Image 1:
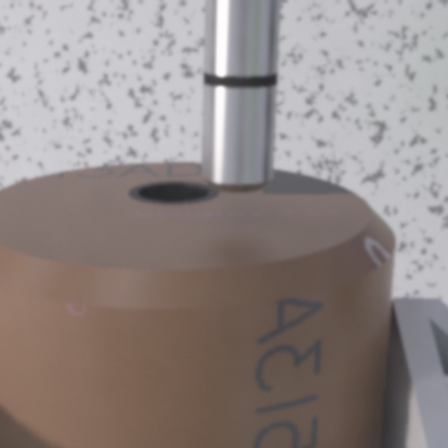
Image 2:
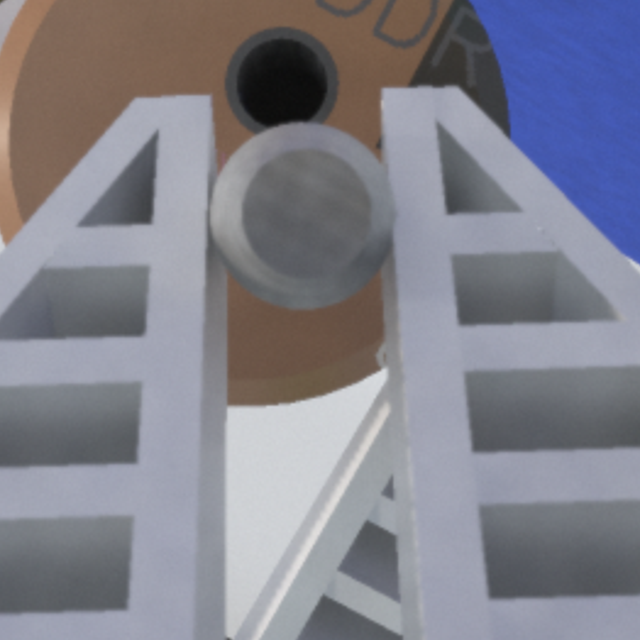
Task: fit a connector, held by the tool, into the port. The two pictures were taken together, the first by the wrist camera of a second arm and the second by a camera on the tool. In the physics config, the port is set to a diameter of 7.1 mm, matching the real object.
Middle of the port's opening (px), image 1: (173, 192)
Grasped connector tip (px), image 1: (236, 187)
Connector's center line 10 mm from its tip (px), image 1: (240, 71)
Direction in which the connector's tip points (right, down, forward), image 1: [0.00, 0.93, 0.36]
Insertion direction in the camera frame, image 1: [0.02, 0.92, 0.39]
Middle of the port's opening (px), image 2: (281, 84)
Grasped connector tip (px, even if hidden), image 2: (289, 224)
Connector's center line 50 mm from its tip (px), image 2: (305, 214)
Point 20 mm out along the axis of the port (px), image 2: (276, 65)
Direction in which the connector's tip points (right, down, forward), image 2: [-0.01, -0.01, 1.00]
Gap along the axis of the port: 3 mm
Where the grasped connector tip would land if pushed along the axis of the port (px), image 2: (290, 224)
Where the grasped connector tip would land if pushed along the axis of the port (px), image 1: (236, 218)
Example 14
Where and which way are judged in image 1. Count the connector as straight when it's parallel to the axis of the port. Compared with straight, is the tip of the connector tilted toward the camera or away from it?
The tip is tilted 2° toward the camera.
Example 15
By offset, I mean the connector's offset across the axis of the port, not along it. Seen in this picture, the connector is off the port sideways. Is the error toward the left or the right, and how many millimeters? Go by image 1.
Toward the right, 6 mm
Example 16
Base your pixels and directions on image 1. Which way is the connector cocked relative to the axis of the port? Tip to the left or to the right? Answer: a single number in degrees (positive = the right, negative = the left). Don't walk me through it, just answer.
-1
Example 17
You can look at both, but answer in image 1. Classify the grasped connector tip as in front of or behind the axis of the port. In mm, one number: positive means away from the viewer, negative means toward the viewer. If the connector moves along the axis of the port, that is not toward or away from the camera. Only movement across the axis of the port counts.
-9
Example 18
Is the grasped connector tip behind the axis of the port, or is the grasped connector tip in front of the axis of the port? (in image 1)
In front
